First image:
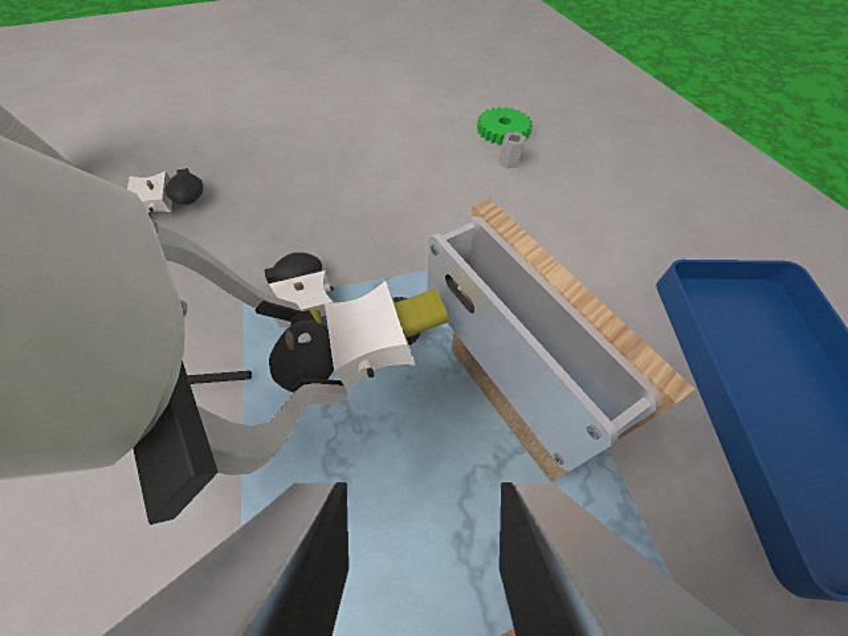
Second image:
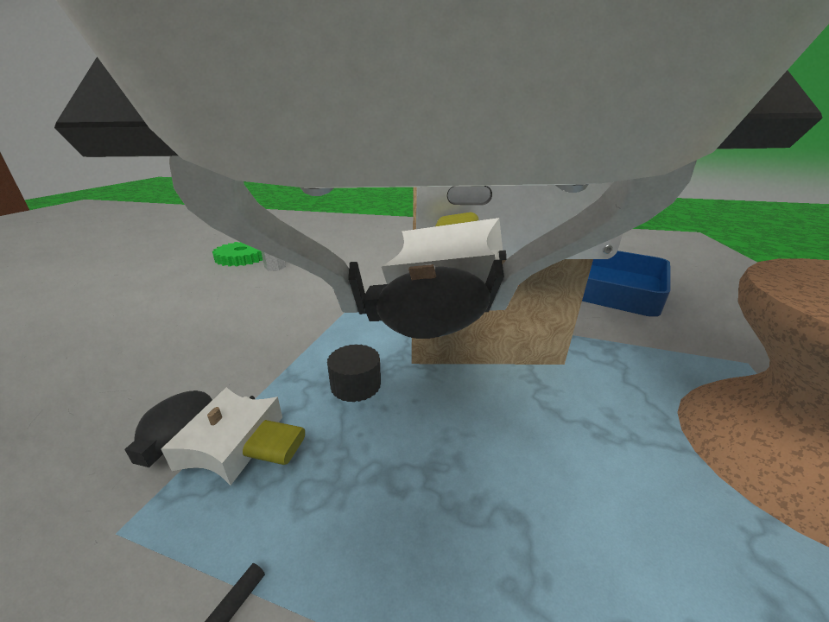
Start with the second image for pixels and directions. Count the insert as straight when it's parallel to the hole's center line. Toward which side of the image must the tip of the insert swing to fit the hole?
Left
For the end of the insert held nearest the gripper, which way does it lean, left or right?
left
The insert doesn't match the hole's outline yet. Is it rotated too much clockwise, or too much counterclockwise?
It's rotated too much counterclockwise.
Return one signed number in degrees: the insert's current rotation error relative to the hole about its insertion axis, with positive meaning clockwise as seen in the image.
-13.8
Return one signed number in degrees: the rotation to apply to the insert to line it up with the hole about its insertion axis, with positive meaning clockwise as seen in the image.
13.8
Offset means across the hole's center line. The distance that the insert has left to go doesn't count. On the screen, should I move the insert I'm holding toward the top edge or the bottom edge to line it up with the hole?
top
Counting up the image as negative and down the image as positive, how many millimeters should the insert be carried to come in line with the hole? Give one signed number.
-10.6 mm
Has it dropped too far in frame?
Yes
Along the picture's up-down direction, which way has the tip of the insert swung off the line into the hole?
Upward
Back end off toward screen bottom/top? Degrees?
Toward screen bottom, 9.8°
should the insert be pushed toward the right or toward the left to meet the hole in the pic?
toward the right
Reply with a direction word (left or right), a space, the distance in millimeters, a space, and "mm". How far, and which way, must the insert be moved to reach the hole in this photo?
right 5.2 mm
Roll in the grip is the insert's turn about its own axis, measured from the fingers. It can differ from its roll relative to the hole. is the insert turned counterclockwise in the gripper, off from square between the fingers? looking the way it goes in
yes
